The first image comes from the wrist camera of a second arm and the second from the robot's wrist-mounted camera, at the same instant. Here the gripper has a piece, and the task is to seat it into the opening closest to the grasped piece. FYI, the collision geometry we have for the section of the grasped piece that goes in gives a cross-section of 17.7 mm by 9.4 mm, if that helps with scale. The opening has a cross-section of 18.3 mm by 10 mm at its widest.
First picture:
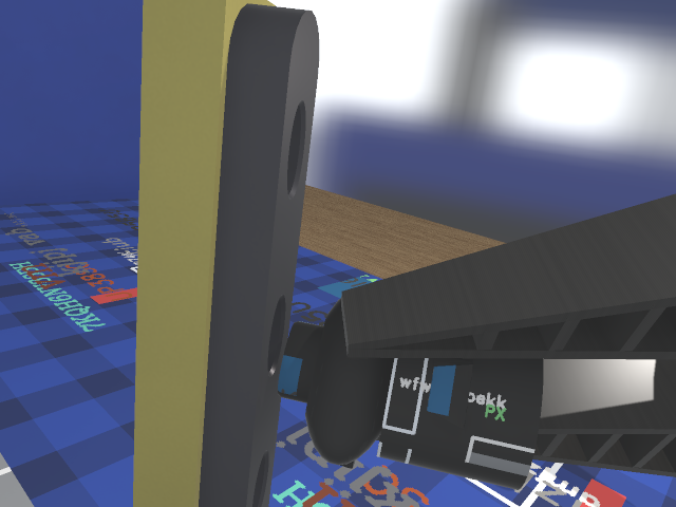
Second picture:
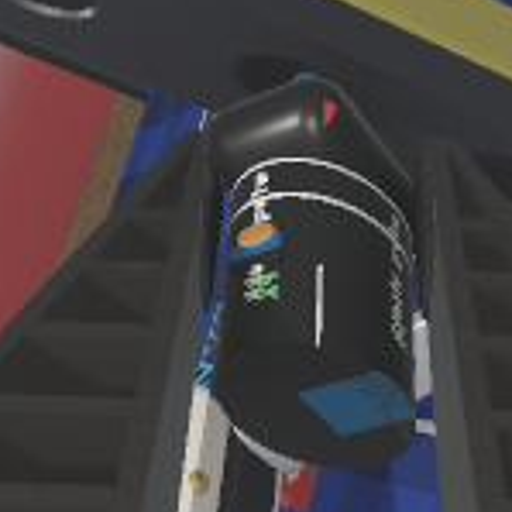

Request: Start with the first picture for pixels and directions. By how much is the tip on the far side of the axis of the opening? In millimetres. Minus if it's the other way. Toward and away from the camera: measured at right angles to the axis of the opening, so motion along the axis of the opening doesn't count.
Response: 4.1
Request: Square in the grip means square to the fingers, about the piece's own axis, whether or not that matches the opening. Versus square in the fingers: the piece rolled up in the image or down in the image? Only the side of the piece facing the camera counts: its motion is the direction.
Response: Down
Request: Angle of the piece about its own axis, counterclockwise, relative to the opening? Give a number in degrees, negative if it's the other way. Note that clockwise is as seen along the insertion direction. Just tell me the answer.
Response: -30
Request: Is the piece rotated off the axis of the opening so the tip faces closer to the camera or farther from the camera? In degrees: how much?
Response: 0 deg
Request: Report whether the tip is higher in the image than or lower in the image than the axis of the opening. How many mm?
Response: Lower, 4.3 mm
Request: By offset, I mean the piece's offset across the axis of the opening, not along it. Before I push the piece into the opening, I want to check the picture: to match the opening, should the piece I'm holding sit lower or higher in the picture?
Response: higher
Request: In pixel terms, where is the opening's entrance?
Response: (276,336)
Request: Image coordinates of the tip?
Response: (286,357)
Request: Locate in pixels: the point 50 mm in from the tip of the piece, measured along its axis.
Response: (508,405)
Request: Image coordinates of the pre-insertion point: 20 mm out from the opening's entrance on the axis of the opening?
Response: (364,354)
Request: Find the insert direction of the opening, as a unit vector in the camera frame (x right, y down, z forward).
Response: [-0.97, -0.18, 0.14]
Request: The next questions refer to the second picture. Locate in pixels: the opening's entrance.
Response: (289,88)
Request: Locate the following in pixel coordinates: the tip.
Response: (325,107)
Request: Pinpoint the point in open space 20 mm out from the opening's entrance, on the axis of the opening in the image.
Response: (283,186)
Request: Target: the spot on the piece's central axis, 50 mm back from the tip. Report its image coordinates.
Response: (317,385)
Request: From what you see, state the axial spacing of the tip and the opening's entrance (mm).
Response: 2.5 mm
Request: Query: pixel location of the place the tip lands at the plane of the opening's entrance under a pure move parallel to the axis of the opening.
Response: (326,96)
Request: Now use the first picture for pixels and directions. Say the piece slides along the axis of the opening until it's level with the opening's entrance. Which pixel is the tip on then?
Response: (276,355)
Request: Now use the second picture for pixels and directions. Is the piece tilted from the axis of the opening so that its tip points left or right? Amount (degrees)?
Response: 0 deg
